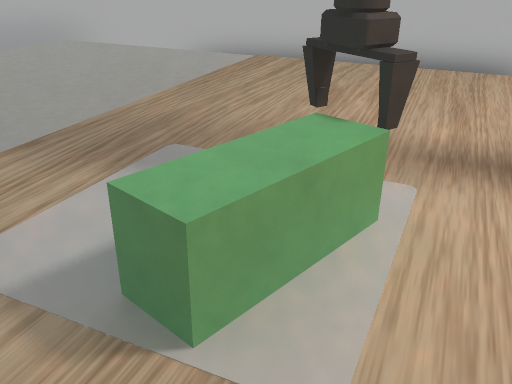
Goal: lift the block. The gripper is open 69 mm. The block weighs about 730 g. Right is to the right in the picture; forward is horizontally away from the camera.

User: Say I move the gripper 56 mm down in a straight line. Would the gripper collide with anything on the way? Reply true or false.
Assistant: false
